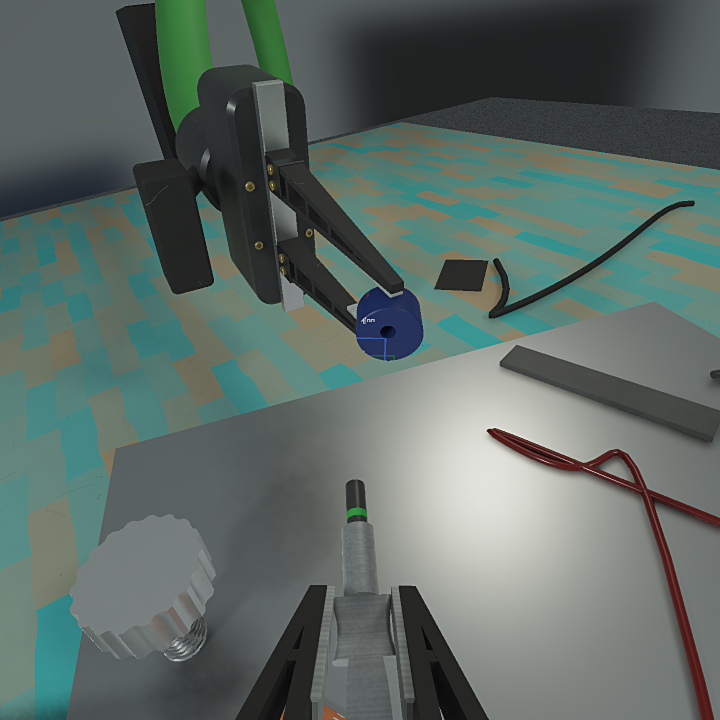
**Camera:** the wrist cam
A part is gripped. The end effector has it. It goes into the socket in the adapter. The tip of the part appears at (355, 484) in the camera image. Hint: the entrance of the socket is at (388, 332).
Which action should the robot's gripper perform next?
Tilt the part's back end 4° to the left, pivoting on its tip. Move the part 11.6 mm to the right and 0.7 mm further from the camera. Then guide it straight in.
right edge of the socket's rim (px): (396, 331)
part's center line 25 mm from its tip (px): (360, 574)
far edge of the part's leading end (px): (355, 490)
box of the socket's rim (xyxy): [380, 325, 395, 338]
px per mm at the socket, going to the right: 2.6
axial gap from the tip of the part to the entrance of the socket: 68.7 mm
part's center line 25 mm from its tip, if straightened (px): (353, 575)
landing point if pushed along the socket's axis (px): (357, 331)
